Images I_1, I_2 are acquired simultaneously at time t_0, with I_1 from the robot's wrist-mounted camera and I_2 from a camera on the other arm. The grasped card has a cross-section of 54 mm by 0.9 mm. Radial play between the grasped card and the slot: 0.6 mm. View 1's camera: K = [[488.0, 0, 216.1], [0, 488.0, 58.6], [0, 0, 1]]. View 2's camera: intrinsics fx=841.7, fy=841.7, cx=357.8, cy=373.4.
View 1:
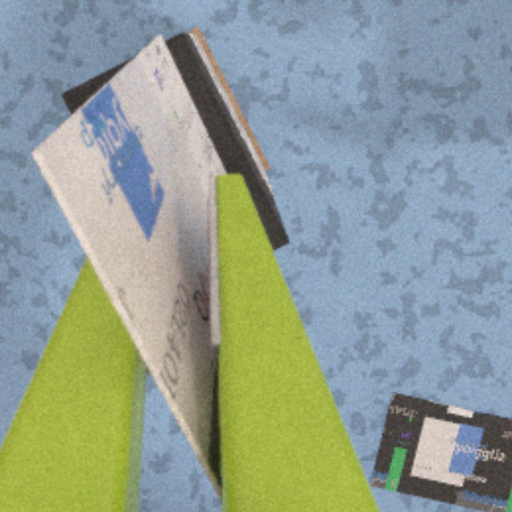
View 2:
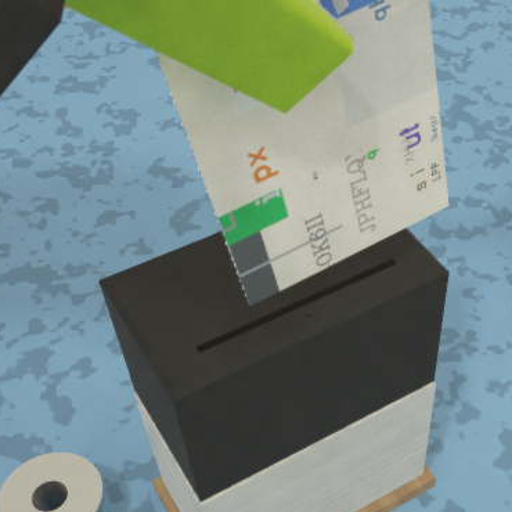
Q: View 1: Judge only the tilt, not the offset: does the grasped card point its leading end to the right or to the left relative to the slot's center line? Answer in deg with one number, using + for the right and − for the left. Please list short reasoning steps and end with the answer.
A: Leading end at [199, 118]
50 mm back along its center line: [177, 201]
If it were straight, that would be at [189, 158]
The difference has a component of 13.2 px to the left
At about 5.2 px/mm, that's 13.2 / 5.2 = 2.5 mm
Its rear end leans asin(2.5 / 50) = 3° that way, so its leading end points to the right
=> 3
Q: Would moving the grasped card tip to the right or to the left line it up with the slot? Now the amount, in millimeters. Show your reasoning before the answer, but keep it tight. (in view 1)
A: Leading end at [199, 118], slot at [211, 152]
Gap along the axis ≈ 12.1 mm
Pushed straight in, it lands at [200, 112]
Its miss has a component of 11.4 px to the left
Scale that way ≈ 3.14 px/mm
Offset = 11.4 / 3.14 = 3.6 mm
=> right, 3.6 mm
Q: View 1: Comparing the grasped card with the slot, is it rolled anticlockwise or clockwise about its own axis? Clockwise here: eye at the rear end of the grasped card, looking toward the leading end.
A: clockwise
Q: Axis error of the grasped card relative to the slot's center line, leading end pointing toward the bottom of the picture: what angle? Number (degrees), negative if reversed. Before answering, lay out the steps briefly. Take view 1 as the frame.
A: Leading end at [199, 118]
50 mm back along its center line: [177, 201]
If it were straight, that would be at [189, 158]
The difference has a component of 43.3 px toward the bottom of the picture
At about 5.16 px/mm, that's 43.3 / 5.16 = 8.4 mm
Its rear end leans asin(8.4 / 50) = 10° that way, so its leading end points toward the top of the picture
=> -10
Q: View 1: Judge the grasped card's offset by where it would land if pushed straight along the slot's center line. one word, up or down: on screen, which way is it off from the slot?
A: up
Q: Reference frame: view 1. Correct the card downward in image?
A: Yes
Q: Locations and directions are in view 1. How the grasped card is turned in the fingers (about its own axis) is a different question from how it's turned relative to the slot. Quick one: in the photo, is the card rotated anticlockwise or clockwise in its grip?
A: It's rotated anticlockwise in its grip.
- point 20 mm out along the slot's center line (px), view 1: [211, 168]
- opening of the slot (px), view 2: [300, 303]
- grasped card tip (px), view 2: [351, 254]
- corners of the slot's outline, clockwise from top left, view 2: [196, 346], [391, 259], [396, 264], [200, 352]
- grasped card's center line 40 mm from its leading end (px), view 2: [318, 106]
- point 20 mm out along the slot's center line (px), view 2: [296, 243]
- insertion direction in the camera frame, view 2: [-0.01, 0.61, 0.79]
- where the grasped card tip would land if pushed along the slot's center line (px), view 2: [351, 289]
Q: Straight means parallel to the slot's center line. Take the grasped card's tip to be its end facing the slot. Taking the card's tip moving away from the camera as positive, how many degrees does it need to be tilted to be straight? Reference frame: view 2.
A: 2°
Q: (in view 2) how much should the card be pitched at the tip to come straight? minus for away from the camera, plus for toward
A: -2°
